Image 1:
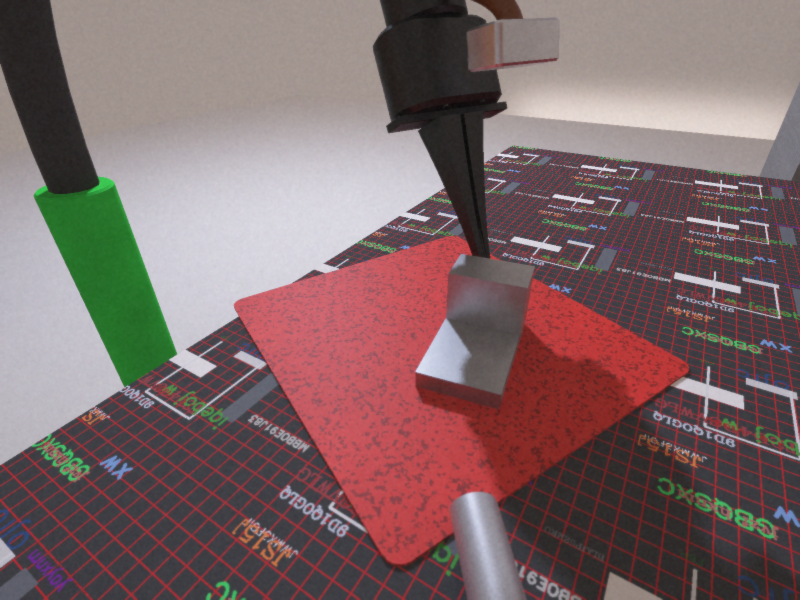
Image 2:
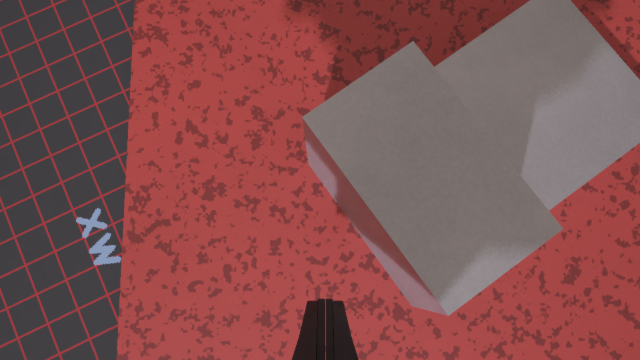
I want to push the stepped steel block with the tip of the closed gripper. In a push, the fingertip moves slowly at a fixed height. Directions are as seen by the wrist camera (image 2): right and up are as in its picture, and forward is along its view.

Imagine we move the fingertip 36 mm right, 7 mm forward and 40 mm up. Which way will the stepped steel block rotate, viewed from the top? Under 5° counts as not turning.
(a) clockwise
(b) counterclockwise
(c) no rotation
c
